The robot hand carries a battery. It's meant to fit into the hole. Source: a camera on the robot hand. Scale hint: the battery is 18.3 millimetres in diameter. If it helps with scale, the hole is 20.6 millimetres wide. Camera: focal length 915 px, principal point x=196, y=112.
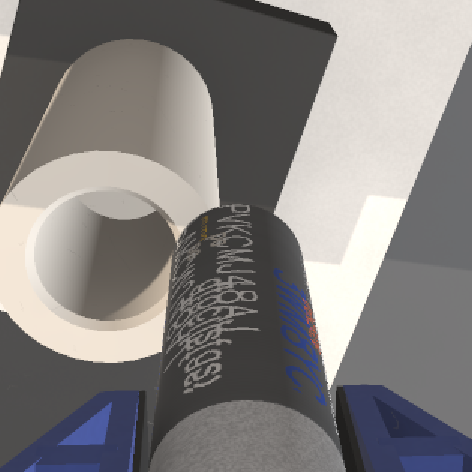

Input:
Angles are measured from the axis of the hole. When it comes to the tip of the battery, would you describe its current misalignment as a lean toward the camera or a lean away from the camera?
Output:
Away

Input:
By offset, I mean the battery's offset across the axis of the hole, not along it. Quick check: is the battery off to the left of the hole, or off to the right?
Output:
It's off to the right.

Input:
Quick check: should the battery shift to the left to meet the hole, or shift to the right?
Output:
It should shift to the left.

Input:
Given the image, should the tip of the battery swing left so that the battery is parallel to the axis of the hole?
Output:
Yes

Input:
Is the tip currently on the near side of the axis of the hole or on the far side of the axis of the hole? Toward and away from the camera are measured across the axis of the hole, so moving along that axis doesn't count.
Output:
Near side

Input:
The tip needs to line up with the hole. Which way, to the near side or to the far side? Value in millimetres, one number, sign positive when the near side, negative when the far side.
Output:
-1.1

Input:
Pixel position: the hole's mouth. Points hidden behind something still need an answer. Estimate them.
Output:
x=105, y=260

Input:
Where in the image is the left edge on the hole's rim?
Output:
x=33, y=258

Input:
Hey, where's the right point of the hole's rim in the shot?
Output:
x=178, y=263

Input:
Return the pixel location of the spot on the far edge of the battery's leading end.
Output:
x=233, y=321

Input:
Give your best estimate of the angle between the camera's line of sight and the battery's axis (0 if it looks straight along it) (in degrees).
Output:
26°

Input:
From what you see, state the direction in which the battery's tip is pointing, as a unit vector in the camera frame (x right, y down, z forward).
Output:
[0.02, -0.28, 0.96]

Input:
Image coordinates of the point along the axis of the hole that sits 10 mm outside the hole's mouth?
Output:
x=99, y=296

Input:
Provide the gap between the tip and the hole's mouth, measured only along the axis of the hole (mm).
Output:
1.4 mm

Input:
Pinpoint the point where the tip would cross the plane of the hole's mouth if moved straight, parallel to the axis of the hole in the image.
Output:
x=236, y=258

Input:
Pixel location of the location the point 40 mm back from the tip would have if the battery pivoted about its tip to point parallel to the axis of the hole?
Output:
x=256, y=453
